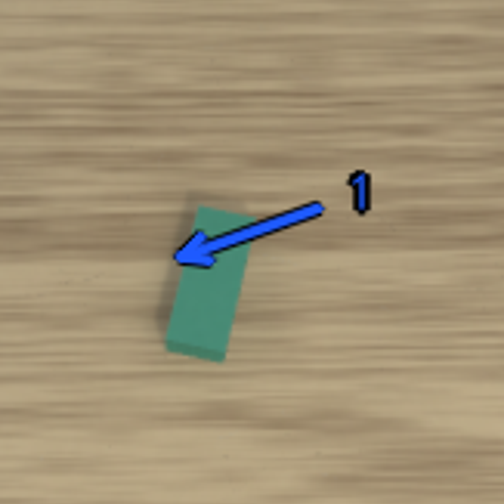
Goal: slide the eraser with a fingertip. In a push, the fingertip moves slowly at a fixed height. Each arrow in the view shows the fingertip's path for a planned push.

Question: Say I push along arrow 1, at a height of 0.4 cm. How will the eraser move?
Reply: It slides, and turns counterclockwise by about 50° (seen from above).
